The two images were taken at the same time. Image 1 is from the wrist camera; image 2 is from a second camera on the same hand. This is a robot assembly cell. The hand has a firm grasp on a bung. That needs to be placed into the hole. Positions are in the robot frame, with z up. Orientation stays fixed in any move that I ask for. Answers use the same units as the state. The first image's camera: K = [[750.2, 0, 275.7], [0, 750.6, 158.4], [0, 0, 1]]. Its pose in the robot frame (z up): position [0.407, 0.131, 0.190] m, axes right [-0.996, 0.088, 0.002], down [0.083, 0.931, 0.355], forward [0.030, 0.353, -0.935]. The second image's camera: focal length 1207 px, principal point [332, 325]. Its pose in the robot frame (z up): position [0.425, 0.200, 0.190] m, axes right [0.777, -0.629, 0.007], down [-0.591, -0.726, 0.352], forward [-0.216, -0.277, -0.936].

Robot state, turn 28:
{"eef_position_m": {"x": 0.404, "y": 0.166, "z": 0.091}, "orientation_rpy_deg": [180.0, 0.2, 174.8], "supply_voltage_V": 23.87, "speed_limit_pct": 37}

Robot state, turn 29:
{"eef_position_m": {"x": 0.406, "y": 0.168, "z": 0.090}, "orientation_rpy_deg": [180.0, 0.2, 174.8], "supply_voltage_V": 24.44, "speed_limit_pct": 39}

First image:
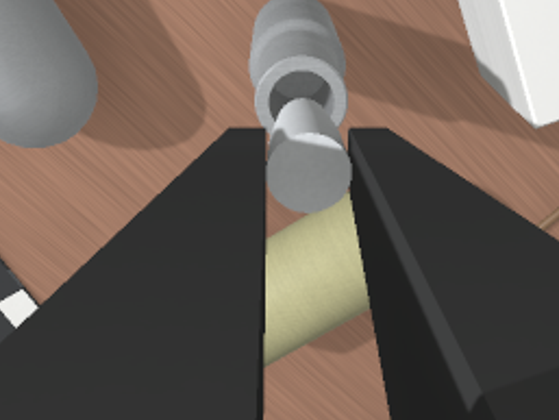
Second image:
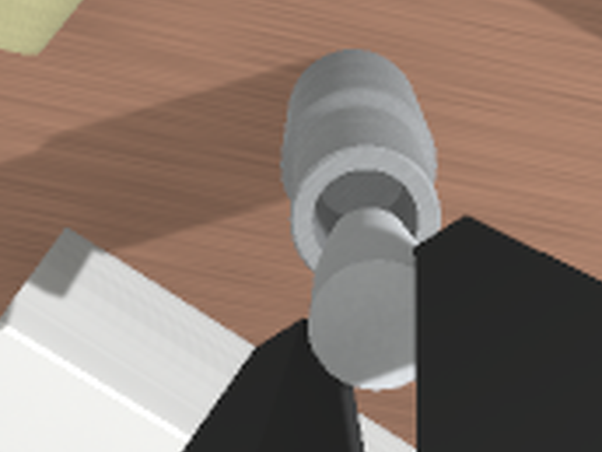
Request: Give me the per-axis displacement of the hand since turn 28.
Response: {"x": 0.002, "y": 0.002, "z": -0.001}

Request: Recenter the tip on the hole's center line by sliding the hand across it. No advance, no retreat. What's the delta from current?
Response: {"x": 0.000, "y": 0.000, "z": 0.000}
